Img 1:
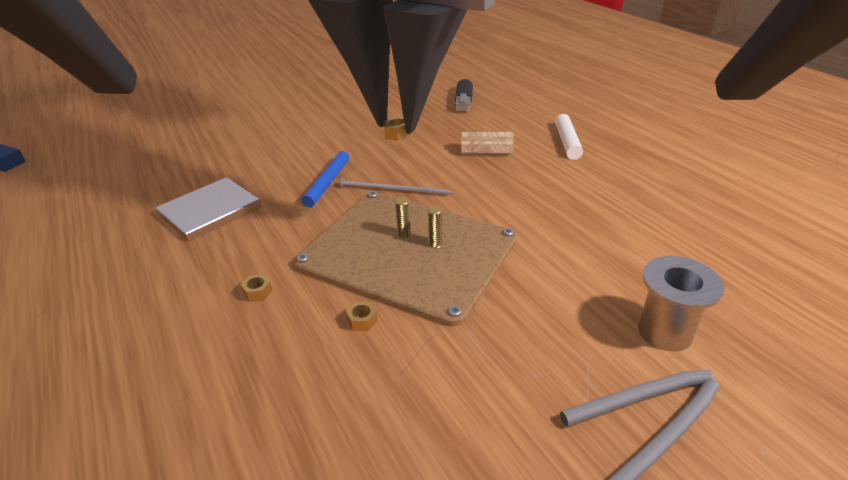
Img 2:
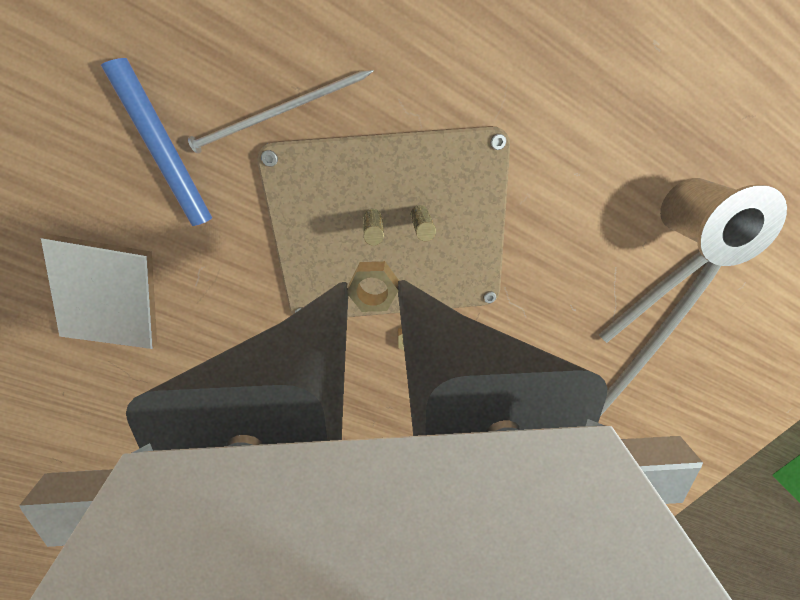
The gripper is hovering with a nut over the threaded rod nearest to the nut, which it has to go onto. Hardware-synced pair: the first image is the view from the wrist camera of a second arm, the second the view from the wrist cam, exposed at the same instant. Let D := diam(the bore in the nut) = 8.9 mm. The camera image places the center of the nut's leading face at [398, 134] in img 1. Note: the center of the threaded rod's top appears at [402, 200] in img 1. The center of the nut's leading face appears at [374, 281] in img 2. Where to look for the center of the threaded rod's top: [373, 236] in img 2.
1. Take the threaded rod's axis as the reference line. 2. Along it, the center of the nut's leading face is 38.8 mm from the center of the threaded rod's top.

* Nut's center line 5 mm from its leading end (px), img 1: [396, 125]
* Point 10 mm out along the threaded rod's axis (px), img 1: [401, 184]
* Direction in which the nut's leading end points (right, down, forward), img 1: [0.11, 0.82, 0.56]
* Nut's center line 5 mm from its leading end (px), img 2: [372, 288]
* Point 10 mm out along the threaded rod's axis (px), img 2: [374, 246]
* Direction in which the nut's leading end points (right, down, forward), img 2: [0.03, -0.48, 0.87]
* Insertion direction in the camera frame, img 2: [-0.07, -0.48, 0.87]
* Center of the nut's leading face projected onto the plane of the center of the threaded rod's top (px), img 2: [372, 235]
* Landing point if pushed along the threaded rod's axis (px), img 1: [401, 199]

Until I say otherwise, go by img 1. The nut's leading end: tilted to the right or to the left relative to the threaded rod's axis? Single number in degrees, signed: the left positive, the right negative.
-5

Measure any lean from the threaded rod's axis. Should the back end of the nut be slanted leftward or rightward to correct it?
It should be slanted rightward.
